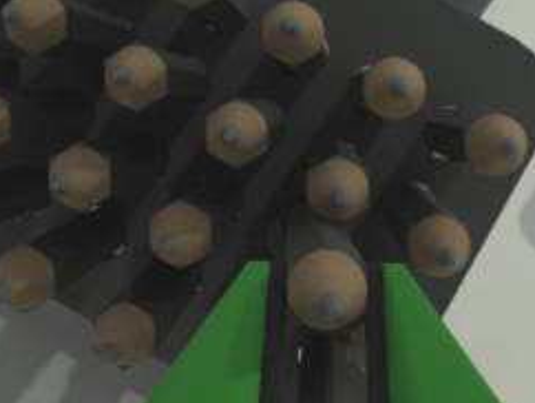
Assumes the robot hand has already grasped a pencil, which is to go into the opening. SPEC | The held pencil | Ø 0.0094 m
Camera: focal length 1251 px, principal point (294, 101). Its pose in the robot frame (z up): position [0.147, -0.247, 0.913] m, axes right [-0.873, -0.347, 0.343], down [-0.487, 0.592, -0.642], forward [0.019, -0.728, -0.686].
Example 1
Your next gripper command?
Shift the pencil 2.9 mm left and 3.7 mm toward the bottom of the picture. Then guide it straight in.
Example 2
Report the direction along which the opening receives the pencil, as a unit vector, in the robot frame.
[0.00, -0.74, -0.68]
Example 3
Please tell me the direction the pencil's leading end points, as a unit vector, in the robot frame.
[0.02, -0.71, -0.70]
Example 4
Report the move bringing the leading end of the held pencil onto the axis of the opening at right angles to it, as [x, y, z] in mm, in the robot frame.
[0.7, 3.2, -3.4]
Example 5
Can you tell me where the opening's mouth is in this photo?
(291, 242)
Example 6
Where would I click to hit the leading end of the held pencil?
(308, 221)
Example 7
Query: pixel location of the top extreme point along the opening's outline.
(291, 214)
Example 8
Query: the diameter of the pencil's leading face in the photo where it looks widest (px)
42
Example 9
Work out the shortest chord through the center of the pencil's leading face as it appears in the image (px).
42
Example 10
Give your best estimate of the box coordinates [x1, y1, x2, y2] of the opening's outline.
[264, 214, 319, 269]
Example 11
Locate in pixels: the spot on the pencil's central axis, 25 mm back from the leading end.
(311, 233)
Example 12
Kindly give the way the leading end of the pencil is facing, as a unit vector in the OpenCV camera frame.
[-0.01, 0.02, 1.00]
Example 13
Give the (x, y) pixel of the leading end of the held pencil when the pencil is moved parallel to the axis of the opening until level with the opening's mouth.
(308, 221)
